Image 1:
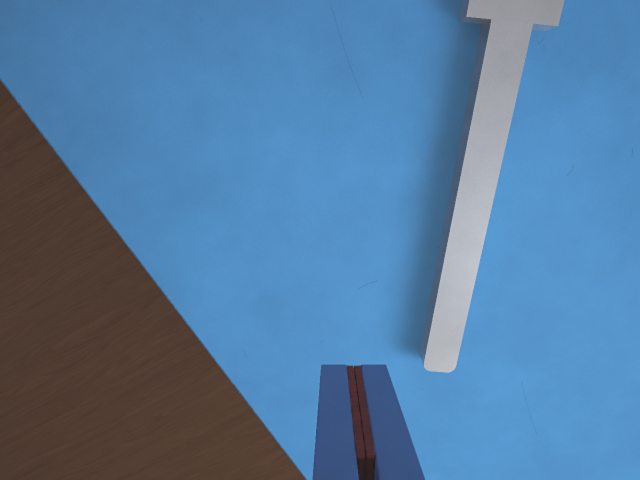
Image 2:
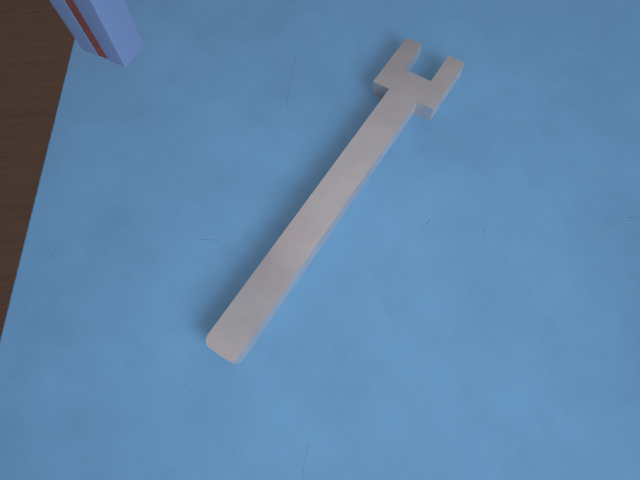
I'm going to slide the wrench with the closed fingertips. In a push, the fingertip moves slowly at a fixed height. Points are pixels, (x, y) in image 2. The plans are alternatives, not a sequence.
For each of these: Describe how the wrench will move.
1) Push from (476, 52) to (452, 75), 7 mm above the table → It slides along with almost no turn.
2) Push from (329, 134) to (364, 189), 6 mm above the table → It slides along with almost no turn.
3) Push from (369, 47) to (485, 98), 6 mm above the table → It slides, and turns clockwise by about 30° (seen from above).
